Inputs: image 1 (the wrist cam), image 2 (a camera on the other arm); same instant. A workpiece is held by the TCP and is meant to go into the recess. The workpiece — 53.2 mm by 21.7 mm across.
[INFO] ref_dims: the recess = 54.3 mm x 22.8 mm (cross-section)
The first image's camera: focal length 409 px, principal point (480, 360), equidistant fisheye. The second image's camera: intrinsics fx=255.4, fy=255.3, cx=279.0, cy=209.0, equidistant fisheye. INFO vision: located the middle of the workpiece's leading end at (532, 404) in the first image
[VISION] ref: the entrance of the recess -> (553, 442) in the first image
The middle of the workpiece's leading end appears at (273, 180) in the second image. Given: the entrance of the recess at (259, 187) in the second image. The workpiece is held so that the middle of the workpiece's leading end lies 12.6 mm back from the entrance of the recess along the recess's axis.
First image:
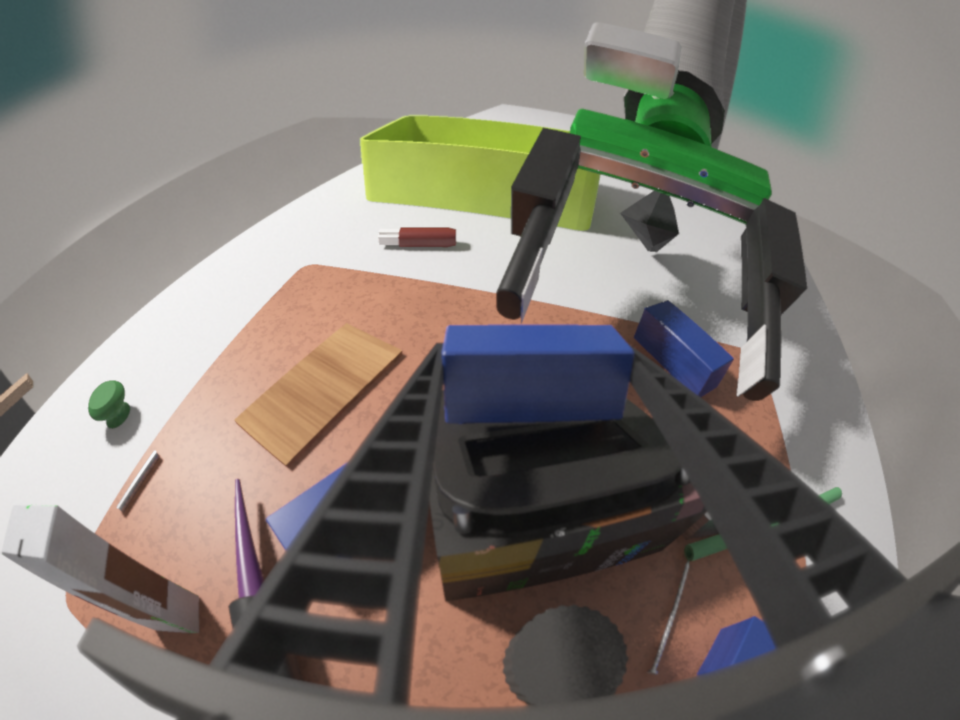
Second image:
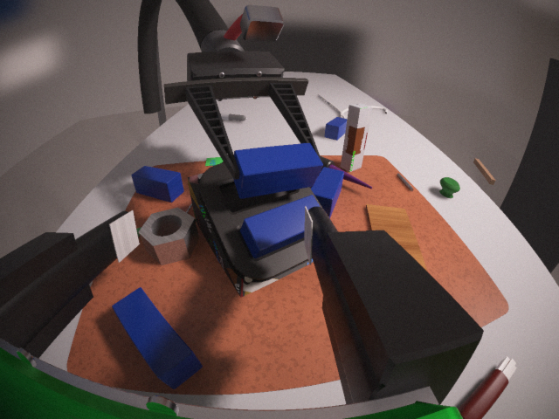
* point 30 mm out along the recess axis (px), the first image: (554, 352)
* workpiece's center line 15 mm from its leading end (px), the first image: (535, 360)
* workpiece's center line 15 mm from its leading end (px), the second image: (277, 165)
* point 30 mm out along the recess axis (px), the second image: (269, 162)
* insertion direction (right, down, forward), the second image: [-0.28, 0.46, 0.84]
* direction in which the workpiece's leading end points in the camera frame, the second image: [-0.20, 0.56, 0.80]
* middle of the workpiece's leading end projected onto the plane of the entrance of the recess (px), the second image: (268, 190)
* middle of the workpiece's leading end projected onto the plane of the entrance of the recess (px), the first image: (532, 439)
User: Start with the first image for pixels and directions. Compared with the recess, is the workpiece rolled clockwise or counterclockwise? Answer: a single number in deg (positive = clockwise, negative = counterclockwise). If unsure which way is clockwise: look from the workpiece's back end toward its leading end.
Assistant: 10
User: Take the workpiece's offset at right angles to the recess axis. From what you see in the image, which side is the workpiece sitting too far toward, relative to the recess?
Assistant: The left
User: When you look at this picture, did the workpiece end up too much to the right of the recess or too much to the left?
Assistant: left
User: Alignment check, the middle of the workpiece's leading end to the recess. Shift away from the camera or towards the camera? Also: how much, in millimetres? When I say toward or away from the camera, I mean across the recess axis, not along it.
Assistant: towards, 2.2 mm
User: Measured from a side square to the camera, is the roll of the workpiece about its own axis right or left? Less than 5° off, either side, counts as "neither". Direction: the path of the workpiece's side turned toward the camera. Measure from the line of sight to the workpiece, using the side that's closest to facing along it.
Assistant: right
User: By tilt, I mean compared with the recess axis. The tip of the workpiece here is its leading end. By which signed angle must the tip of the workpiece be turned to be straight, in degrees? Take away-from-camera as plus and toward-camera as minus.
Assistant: -7°
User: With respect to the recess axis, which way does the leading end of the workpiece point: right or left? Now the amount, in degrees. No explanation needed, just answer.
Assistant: left, 3°
